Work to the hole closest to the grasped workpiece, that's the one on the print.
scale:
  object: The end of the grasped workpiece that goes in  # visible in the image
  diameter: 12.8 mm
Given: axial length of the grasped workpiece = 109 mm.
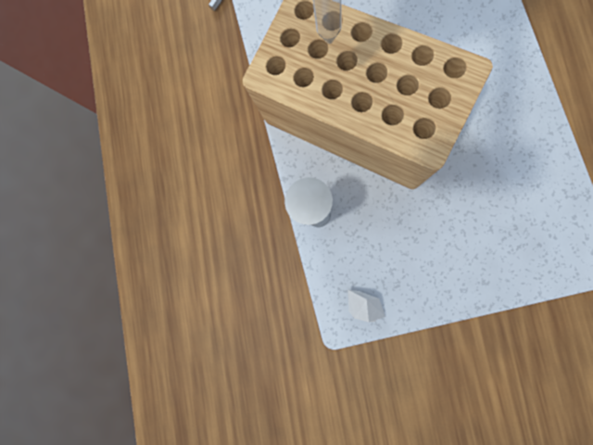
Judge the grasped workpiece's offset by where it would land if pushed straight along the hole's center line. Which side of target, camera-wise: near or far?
Far.
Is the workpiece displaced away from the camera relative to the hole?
Yes
